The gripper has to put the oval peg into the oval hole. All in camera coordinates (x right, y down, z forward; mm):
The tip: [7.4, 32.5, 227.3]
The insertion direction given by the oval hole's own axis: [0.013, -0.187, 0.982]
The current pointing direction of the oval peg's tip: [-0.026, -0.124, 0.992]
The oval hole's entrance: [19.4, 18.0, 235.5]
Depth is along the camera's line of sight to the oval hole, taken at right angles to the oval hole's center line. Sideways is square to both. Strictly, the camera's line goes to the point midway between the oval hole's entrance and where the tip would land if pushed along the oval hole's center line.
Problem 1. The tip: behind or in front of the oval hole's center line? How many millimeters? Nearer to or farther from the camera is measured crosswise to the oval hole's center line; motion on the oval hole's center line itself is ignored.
10.7 mm behind
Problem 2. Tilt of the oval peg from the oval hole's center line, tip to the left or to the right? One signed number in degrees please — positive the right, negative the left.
-3
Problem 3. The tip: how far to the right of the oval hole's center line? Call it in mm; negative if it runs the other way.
-13.6
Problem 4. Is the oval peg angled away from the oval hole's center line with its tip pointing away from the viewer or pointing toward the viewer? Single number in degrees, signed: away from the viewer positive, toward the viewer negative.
3
